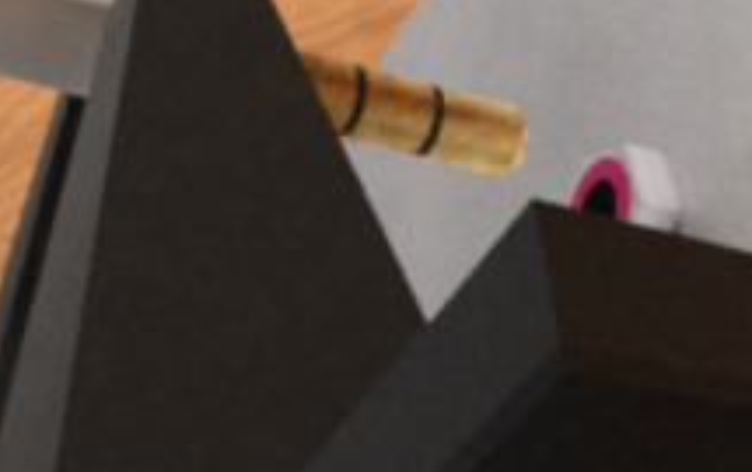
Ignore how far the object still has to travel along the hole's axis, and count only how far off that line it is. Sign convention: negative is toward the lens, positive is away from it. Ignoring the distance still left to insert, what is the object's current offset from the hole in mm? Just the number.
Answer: 4.1
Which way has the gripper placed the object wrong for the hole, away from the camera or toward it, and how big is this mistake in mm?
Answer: Away from the camera, 4.1 mm.
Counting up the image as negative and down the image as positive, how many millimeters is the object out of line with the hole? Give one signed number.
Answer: -4.4 mm
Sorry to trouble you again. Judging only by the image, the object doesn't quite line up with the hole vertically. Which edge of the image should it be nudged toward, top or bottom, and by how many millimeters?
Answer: Bottom, 4.4 mm
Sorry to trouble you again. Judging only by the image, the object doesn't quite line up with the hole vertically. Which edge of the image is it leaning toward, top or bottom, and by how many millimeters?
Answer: Top, 4.4 mm
